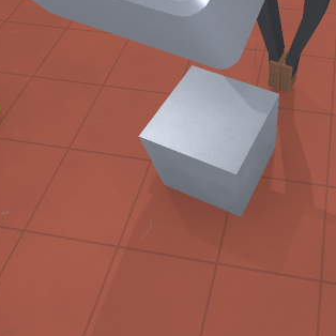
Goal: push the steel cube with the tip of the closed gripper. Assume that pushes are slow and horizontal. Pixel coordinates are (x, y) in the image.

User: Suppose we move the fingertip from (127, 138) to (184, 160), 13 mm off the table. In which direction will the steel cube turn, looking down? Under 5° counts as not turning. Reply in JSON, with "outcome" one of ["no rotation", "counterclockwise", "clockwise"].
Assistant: {"outcome": "counterclockwise"}
